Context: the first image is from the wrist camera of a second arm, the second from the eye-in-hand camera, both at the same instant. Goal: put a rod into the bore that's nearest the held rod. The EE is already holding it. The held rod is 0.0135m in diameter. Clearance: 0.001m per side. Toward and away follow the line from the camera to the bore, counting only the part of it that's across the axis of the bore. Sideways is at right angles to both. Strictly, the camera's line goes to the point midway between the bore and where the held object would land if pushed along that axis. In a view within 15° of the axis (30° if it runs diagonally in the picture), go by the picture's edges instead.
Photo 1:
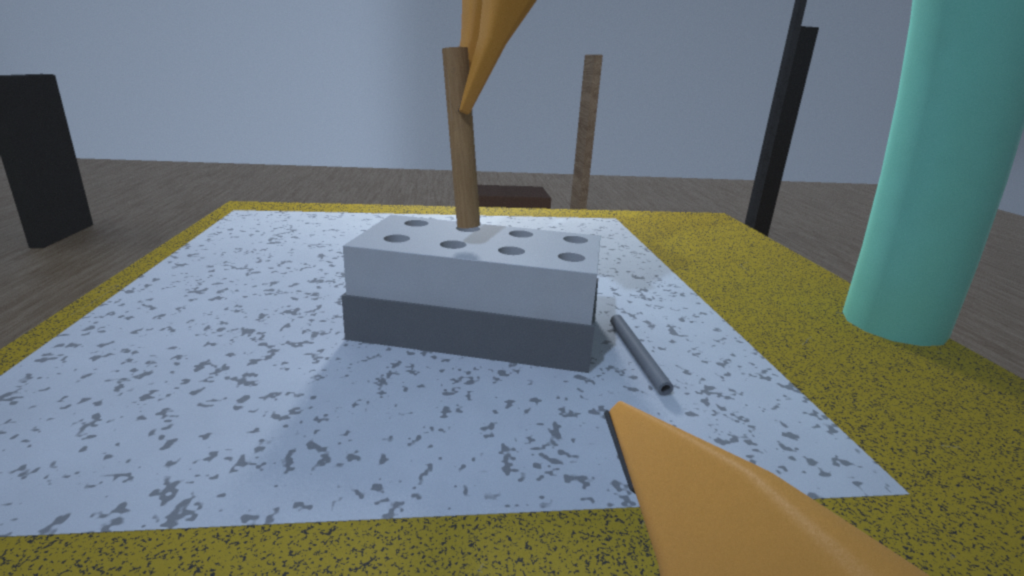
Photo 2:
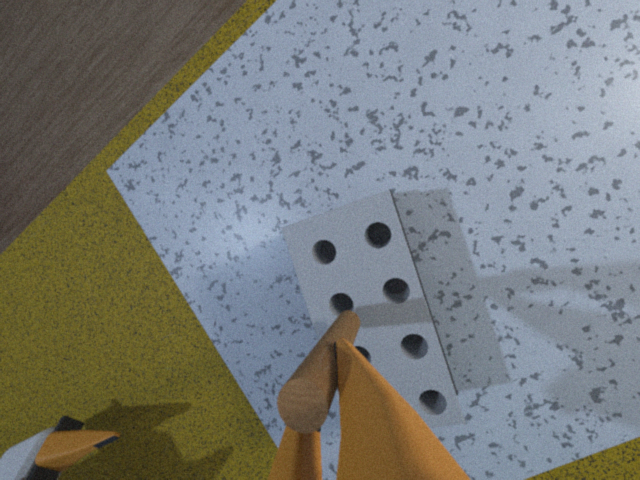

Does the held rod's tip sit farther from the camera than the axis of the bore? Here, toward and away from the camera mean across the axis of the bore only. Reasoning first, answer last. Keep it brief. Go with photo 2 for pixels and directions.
Photo 2: tip at (348, 322), bore at (341, 305)
Photo 1: tip at (468, 225), bore at (453, 244)
Let g be the gap along the axis, d the offset away from photo 2's camera, and s the offset to the right in photo 2
s ≈ 8.2 mm
In photo 2 it looks 6.1 mm out along the axis: 0.33 g + 0.94 d - 0.06 s = 6.1
In photo 1 it looks 10.8 mm out along the axis: 0.95 g - 0.27 d + 0.16 s = 10.8
Solving: g = 10.9 mm, d = 3.2 mm
=> yes

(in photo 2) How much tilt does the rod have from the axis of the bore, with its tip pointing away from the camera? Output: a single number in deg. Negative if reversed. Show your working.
If it were straight, the rod would be seen about 22° from end-on
It's seen about 15° from end-on
Its rear end leans 22 - 15 = 7° closer to the camera, so its tip points farther from the camera
=> 7
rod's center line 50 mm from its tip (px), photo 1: (461, 135)
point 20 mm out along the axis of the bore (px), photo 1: (453, 210)
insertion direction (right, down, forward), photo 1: [-0.05, 0.92, 0.38]
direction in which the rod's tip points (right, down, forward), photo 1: [0.05, 0.95, 0.32]
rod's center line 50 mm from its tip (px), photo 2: (332, 350)
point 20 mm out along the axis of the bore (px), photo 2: (334, 315)
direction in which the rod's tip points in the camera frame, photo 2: [0.22, 0.05, 0.97]
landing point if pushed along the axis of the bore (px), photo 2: (351, 316)
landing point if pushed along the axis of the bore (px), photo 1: (468, 243)
